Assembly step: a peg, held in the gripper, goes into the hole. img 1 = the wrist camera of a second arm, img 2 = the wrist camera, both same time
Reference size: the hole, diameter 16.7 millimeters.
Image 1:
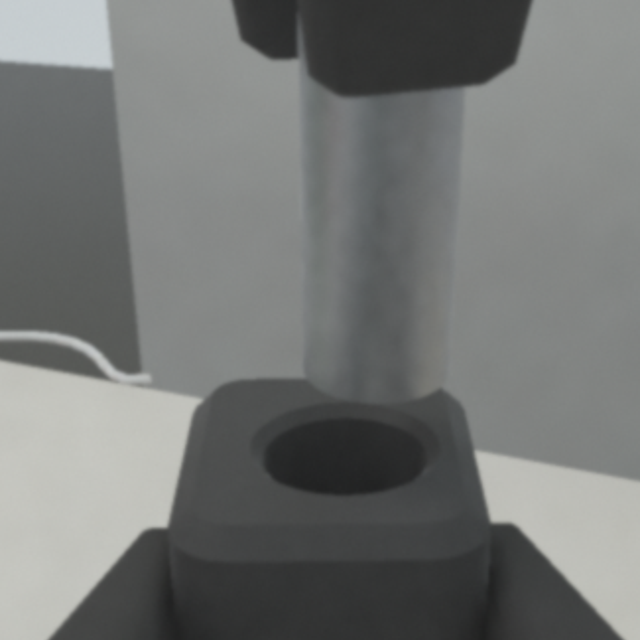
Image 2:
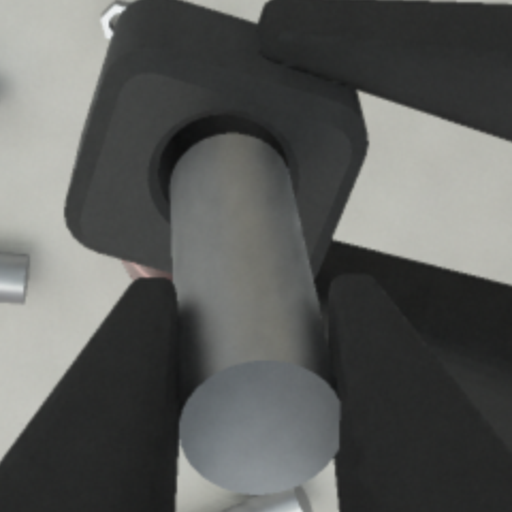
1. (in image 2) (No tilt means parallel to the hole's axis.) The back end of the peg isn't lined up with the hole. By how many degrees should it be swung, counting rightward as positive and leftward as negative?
-3°
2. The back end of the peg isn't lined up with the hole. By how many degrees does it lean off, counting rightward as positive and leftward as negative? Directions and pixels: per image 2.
+3°
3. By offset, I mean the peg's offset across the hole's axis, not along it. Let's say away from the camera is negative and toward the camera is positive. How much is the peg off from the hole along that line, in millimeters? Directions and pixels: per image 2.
+3.1 mm
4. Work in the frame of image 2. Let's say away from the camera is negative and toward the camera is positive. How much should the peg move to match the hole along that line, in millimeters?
-3.1 mm
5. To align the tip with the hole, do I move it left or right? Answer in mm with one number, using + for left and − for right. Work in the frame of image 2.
+0.8
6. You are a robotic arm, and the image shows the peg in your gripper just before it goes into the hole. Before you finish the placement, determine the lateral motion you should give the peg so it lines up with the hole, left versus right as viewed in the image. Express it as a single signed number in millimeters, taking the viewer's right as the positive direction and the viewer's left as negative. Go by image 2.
-0.8 mm
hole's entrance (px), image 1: (344, 445)
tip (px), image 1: (376, 366)
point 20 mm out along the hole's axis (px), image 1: (342, 258)
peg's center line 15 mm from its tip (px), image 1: (379, 223)
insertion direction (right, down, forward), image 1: [0.02, 0.91, 0.41]
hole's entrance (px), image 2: (223, 178)
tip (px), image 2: (230, 188)
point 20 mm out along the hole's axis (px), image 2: (223, 259)
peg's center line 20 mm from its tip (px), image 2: (241, 276)
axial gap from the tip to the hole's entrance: 8.6 mm
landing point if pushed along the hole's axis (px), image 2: (229, 156)
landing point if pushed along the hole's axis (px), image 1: (376, 444)
